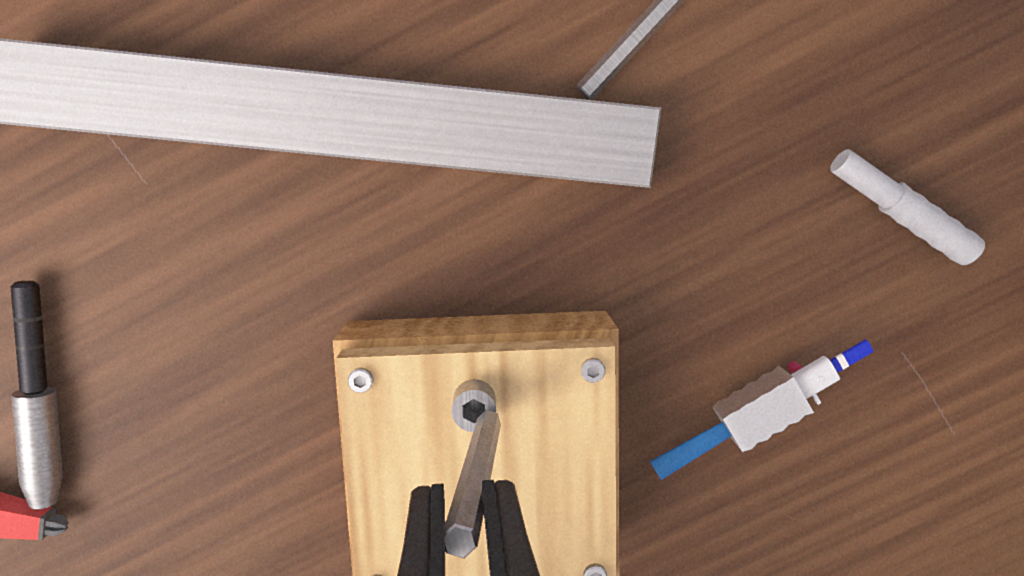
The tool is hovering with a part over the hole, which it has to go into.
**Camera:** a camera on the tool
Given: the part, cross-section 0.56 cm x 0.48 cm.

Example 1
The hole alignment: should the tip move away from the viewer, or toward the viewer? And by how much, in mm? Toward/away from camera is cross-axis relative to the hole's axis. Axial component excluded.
1.7 mm toward
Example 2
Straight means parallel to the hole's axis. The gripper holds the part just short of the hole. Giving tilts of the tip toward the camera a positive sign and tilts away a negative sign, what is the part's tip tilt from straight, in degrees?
-5°
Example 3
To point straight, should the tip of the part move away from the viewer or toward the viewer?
toward
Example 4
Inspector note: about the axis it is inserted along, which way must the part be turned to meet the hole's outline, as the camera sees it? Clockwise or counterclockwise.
clockwise
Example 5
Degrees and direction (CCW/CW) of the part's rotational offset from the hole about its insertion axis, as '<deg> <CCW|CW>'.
12 CCW
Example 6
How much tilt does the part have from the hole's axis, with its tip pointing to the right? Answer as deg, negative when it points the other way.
+5
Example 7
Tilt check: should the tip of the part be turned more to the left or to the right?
left
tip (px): (489, 420)
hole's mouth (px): (473, 411)
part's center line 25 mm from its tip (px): (480, 458)
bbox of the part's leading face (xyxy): [478, 409, 500, 432]
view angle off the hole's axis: 21°
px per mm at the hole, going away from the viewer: 4.1
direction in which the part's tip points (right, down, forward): [0.04, -0.11, 0.99]
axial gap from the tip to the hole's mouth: 1.5 mm
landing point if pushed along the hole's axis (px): (489, 418)
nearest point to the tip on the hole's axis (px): (473, 413)
